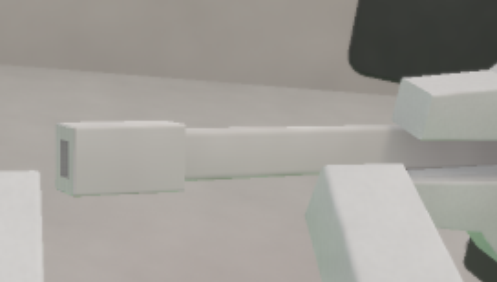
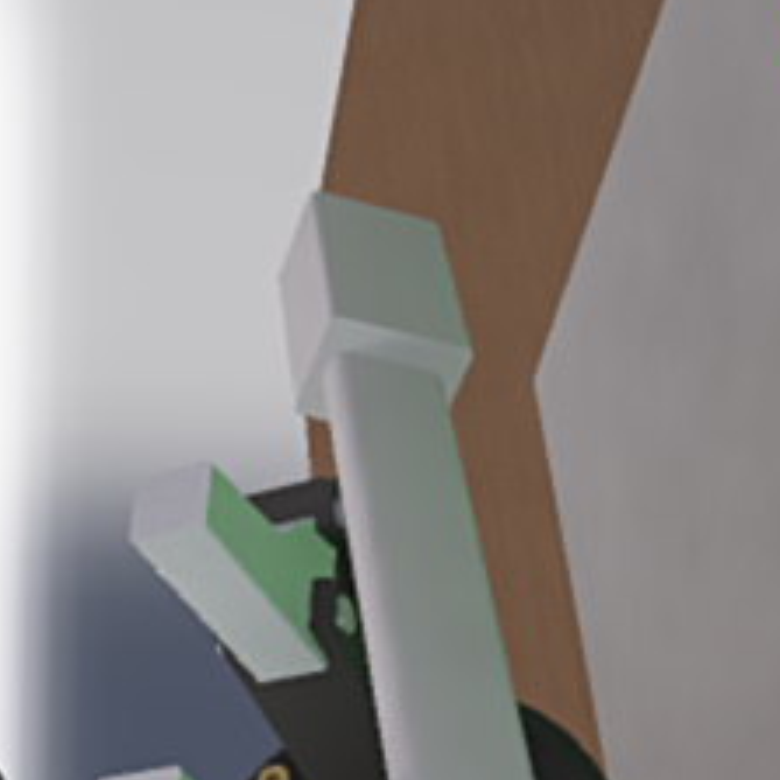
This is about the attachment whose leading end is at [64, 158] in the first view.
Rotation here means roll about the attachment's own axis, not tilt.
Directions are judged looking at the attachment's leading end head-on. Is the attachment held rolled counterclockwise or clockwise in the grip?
counterclockwise
